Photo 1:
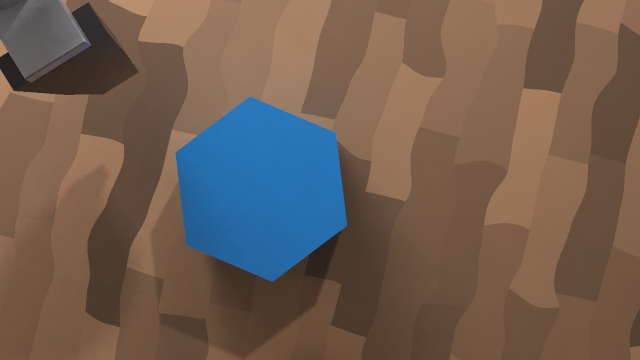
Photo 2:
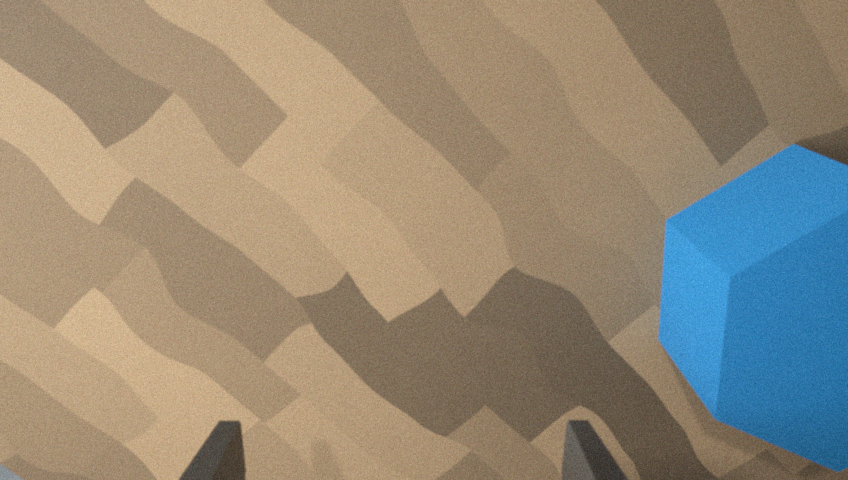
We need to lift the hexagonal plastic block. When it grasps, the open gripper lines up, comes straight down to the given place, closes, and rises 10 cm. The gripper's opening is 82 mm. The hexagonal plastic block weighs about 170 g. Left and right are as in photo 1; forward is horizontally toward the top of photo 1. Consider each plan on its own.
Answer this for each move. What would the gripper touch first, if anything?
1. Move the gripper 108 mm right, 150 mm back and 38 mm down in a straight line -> The hexagonal plastic block
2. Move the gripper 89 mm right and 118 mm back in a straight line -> Nothing
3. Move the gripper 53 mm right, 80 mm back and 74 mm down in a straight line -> The hexagonal plastic block
